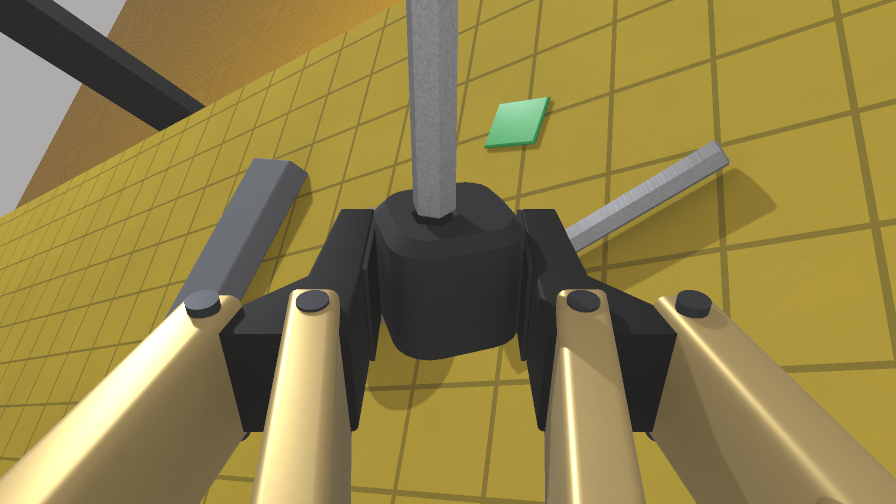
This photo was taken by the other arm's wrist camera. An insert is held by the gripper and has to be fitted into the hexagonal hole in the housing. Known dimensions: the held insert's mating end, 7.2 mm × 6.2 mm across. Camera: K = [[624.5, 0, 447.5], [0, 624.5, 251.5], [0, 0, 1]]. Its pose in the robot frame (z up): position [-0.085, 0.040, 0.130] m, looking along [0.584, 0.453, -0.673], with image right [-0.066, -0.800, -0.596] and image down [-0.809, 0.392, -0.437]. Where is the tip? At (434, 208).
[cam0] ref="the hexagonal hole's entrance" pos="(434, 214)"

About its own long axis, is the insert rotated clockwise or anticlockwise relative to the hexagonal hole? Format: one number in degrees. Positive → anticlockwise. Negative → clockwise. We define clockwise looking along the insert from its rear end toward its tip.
-3
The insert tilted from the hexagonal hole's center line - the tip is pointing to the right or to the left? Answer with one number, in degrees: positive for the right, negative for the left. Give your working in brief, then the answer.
Tip at (434, 208)
20 mm back along its center line: (432, 91)
If it were straight, that would be at (432, 86)
The difference has a component of 0.5 px to the right
At about 6.92 px/mm, that's 0.5 / 6.92 = 0.1 mm
Its rear end leans asin(0.1 / 20) = 0° that way
Final answer: 0
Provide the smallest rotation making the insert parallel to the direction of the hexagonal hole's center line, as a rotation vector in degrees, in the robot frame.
[0, 4, 3]
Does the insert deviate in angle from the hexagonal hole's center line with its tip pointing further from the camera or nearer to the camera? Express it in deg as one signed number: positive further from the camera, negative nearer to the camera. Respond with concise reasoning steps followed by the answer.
If it were straight, the insert would be seen about 62° from end-on
It's seen about 57° from end-on
Its rear end leans 62 - 57 = 5° nearer to the camera, so its tip points further from the camera
Final answer: 5
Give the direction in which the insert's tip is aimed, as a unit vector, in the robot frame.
[-0.29, 0.59, -0.75]
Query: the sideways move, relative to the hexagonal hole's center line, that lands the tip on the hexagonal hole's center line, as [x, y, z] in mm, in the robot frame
[0.1, 0.0, 0.0]
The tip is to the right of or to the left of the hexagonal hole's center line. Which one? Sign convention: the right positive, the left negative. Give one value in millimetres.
0.0
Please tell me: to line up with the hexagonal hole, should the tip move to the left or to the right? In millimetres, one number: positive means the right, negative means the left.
0.0
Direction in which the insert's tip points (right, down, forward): [0.00, 0.80, 0.60]
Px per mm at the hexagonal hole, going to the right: 6.1
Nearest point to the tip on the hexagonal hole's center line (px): (434, 208)
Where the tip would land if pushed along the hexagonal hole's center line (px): (434, 214)
